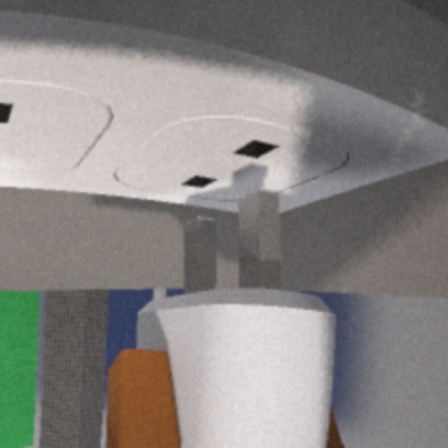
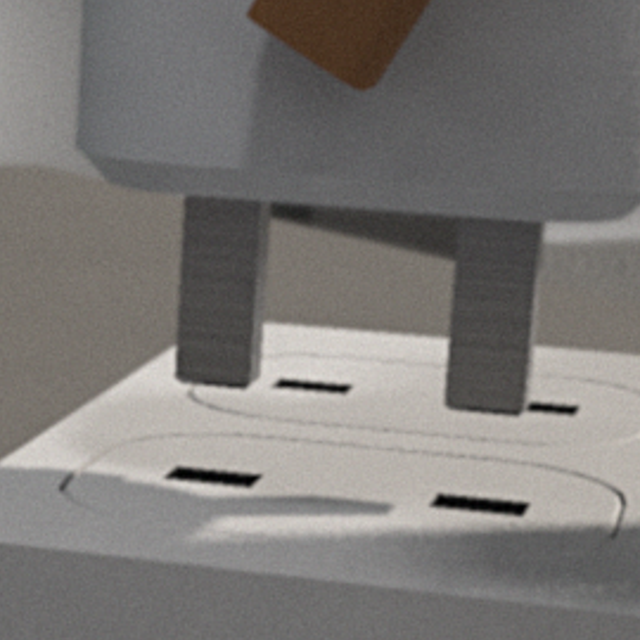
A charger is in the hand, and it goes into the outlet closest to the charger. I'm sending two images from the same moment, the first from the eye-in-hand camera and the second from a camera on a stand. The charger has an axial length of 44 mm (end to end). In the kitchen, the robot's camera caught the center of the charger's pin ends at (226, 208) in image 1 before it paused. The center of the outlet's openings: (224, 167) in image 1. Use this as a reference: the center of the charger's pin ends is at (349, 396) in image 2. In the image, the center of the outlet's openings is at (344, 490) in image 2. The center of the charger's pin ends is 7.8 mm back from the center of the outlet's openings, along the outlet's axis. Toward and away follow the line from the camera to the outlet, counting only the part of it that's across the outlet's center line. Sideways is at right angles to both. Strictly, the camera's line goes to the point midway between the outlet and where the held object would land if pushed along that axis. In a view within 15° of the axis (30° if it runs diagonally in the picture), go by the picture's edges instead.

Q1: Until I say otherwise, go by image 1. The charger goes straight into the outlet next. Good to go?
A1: Yes. It's lined up and straight, so guide it straight in.
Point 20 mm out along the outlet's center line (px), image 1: (226, 275)
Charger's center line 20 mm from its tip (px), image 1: (225, 320)
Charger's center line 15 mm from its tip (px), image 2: (362, 211)
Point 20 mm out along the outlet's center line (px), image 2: (360, 247)
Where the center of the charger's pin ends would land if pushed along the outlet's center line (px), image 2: (343, 490)
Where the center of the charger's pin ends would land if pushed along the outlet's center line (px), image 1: (224, 167)

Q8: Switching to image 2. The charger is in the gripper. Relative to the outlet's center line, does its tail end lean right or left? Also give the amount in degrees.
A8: 0°

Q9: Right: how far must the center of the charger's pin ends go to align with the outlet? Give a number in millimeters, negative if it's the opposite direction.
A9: 0.1
